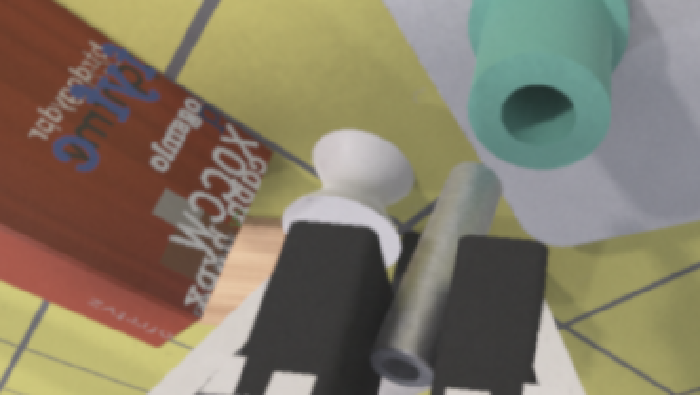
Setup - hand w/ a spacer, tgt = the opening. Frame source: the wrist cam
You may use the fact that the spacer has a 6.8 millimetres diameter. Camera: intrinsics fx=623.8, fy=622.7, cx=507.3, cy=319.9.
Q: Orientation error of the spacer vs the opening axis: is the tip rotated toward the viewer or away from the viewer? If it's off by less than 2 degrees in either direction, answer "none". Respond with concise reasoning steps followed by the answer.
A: Tip at (475, 184)
20 mm back along its center line: (425, 309)
If it were straight, that would be at (451, 321)
The difference has a component of 5.7 px toward the viewer
At about 5.04 px/mm, that's 5.7 / 5.04 = 1.1 mm
Its rear end leans asin(1.1 / 20) = 3° that way, so its tip points away from the viewer
So: Away
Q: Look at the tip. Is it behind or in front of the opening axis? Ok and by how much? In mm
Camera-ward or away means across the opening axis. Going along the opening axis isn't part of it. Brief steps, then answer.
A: Tip at (475, 184), opening at (538, 116)
Gap along the axis ≈ 1.6 mm
Pushed straight in, it lands at (477, 175)
Its miss has a component of 67.1 px away from the viewer
Scale that way ≈ 6.5 px/mm
Offset = 67.1 / 6.5 = 10.3 mm
So: Behind, 10.3 mm
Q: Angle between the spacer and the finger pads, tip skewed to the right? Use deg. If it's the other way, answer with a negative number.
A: 8
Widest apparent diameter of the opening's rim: 76 px
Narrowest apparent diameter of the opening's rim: 61 px
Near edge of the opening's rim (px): (544, 84)
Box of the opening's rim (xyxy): [500, 84, 576, 146]
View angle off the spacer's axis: 44 degrees
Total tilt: 9 degrees
